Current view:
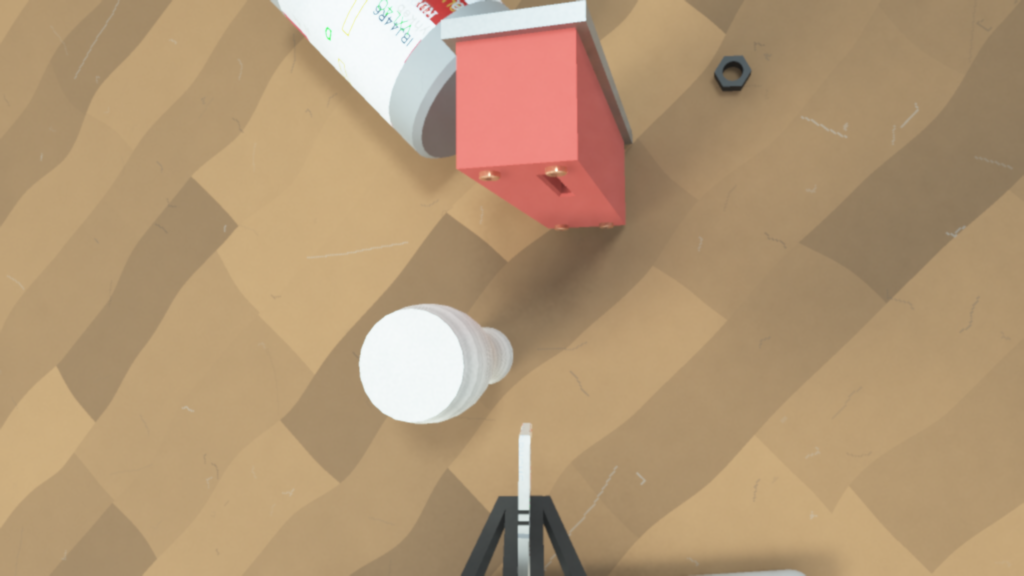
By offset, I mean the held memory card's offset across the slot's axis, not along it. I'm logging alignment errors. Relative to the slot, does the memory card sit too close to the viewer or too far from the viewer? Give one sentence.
It sits too close to the viewer.

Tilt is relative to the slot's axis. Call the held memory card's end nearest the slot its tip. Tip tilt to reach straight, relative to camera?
2° toward the camera.

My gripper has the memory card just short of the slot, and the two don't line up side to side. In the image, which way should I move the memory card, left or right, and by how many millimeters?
Right, 7.6 mm

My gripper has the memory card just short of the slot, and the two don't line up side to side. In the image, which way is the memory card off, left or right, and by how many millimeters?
Left, 7.6 mm
